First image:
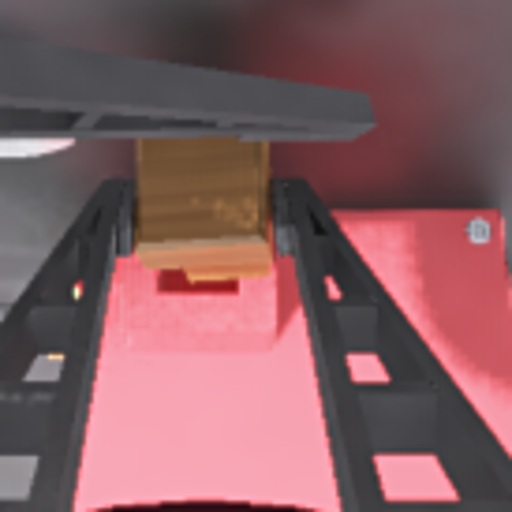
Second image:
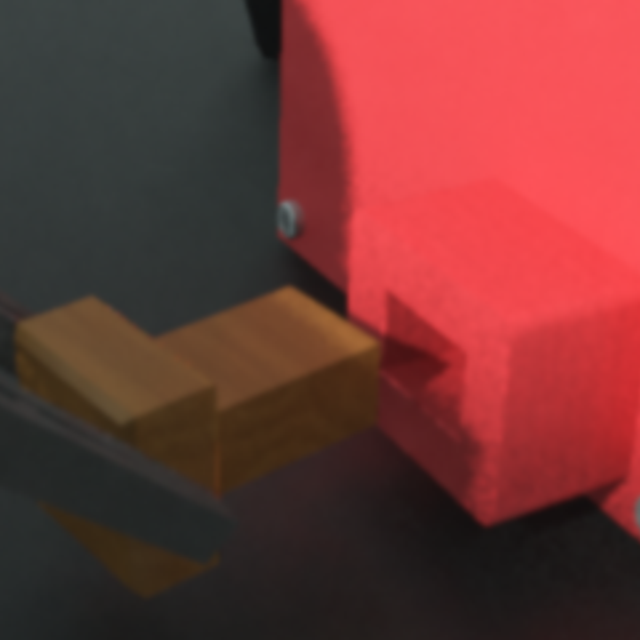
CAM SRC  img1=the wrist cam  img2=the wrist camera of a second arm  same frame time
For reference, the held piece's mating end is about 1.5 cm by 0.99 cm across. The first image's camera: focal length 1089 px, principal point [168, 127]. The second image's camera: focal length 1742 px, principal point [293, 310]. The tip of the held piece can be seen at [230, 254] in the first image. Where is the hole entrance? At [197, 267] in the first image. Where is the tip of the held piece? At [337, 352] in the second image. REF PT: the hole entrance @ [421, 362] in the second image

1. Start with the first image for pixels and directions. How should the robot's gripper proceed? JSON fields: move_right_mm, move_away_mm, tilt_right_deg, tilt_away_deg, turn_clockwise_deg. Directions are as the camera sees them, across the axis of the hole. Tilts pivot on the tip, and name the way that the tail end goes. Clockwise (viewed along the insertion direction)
{"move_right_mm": -6.3, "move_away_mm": 0.0, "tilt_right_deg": 9, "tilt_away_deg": -2, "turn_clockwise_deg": 0}
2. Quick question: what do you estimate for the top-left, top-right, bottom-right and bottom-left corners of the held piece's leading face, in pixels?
[194, 235], [266, 230], [268, 274], [194, 279]
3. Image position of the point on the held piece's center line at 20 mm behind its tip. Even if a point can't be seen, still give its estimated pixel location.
[212, 214]
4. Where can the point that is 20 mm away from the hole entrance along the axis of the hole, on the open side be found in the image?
[194, 232]
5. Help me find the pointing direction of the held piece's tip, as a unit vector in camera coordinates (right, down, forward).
[0.21, 0.44, 0.87]
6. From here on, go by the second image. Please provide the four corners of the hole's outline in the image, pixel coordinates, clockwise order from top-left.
[384, 288], [465, 354], [458, 439], [380, 370]
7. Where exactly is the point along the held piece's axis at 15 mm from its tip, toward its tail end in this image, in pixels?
[224, 399]
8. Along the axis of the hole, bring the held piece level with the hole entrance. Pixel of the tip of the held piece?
[389, 338]
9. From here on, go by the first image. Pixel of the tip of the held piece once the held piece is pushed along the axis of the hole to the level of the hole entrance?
[230, 265]
